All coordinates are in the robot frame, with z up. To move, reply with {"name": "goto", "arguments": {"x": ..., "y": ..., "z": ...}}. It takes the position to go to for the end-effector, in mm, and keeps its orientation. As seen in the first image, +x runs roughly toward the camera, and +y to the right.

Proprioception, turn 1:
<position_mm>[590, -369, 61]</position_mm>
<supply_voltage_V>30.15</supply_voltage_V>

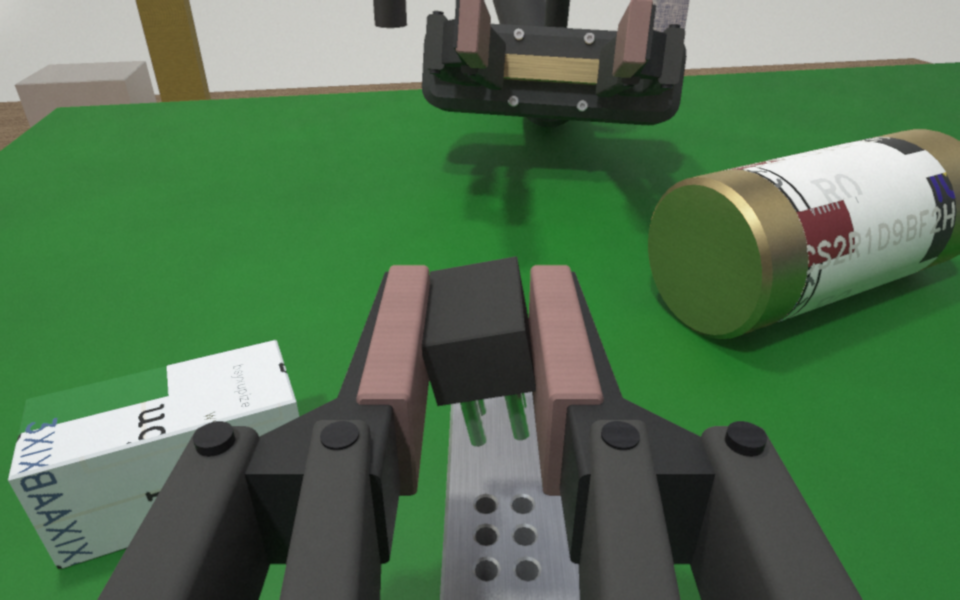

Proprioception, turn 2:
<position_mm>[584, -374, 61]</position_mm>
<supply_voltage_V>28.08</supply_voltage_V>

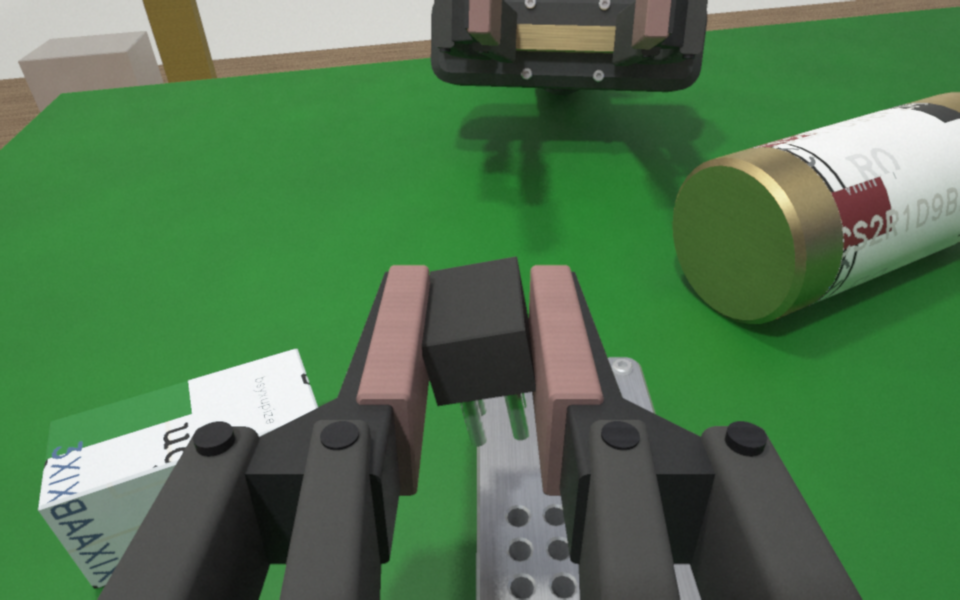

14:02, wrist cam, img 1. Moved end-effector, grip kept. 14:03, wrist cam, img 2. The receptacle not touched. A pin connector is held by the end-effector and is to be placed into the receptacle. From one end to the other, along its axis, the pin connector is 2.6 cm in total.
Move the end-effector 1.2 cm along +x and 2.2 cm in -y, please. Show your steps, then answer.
Now at [584, -374, 61]
Move by [12, -22, 0]
x: 584 + 12 = 596
y: -374 - 22 = -396
z: 61 + 0 = 61
Final answer: {"name": "goto", "arguments": {"x": 596, "y": -396, "z": 61}}
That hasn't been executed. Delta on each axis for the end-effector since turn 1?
[-6, -5, 0]
